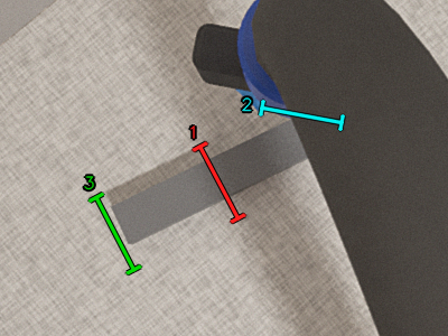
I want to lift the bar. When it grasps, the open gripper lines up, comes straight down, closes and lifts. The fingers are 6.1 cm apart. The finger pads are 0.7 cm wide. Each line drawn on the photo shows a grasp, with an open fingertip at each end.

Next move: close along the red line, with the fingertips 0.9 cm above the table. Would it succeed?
Yes.
